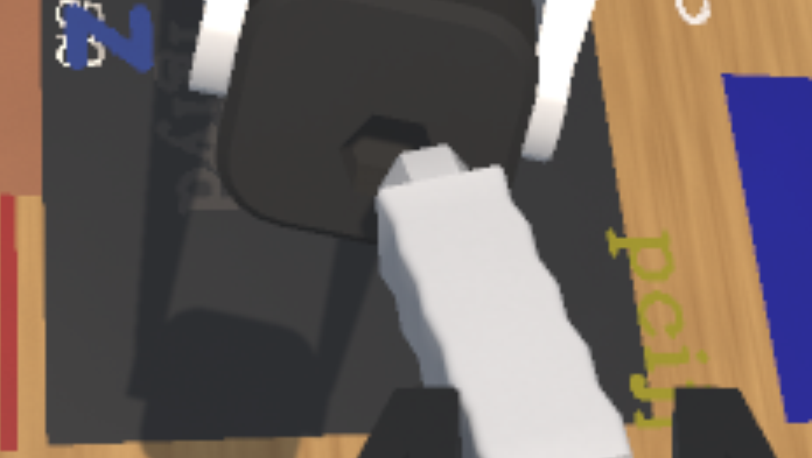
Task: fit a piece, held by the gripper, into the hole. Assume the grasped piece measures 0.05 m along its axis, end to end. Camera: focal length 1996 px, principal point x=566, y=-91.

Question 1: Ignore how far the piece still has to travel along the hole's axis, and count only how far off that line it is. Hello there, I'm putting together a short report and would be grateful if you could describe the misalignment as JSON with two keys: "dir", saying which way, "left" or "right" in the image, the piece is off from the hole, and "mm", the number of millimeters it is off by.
{"dir": "right", "mm": 3}
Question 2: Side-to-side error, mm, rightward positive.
3 mm
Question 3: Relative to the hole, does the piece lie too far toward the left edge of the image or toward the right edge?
It lies too far toward the right edge.
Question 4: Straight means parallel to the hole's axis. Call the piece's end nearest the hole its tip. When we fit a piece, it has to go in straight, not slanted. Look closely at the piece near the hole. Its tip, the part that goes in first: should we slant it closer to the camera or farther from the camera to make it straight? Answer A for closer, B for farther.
B
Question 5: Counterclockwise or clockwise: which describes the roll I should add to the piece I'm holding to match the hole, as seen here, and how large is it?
Clockwise, 15.1°.
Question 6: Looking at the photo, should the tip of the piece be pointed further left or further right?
It should be pointed further right.
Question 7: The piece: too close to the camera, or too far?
Too close
